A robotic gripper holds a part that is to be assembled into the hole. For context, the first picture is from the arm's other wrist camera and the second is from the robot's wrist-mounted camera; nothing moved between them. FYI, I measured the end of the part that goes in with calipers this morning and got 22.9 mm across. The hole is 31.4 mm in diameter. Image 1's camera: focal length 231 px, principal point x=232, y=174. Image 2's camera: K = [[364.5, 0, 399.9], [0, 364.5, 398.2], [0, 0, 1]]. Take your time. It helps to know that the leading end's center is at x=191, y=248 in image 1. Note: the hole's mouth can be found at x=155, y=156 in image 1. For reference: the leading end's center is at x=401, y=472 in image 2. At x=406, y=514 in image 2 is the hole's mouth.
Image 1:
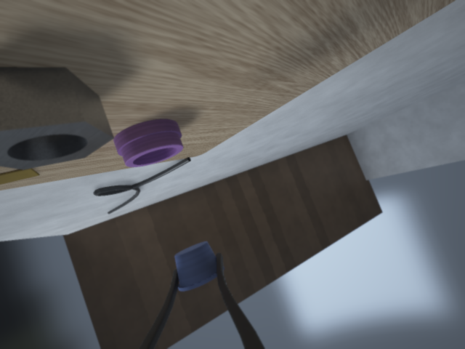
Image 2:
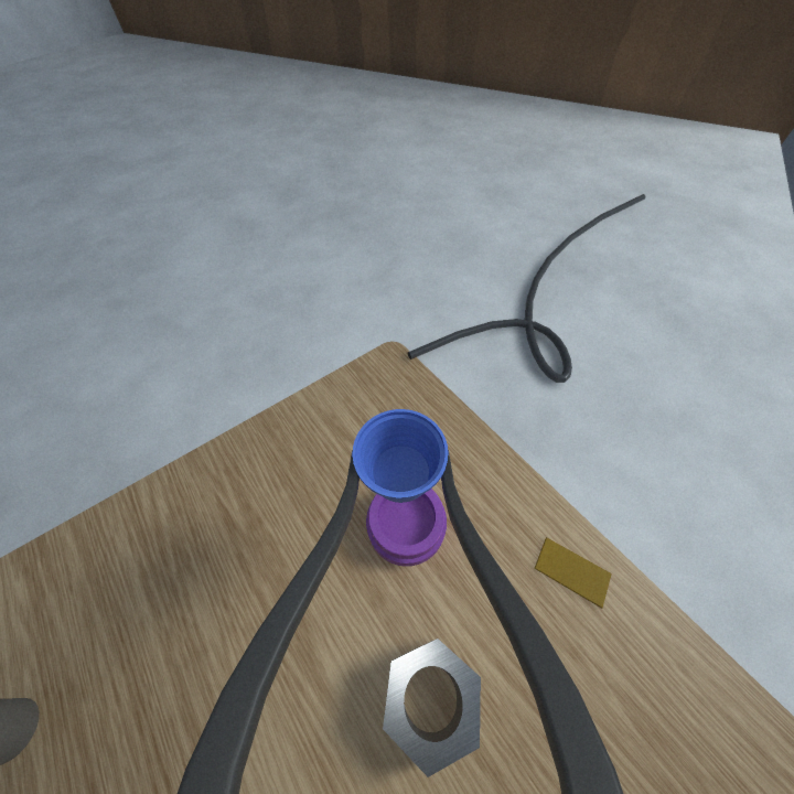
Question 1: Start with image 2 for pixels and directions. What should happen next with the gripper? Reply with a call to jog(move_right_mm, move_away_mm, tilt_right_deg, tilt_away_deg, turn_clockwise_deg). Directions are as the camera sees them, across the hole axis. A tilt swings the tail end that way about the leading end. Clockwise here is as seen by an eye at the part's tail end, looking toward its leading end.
jog(2.5, 4.7, 1, 3, 0)
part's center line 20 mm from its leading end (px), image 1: x=201, y=277
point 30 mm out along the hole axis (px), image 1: x=170, y=196
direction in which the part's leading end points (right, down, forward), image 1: [-0.37, -0.92, 0.11]
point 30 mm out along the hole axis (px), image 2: x=407, y=495
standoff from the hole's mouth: 68.0 mm
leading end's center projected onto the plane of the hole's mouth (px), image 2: x=401, y=523
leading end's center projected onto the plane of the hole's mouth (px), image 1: x=156, y=154
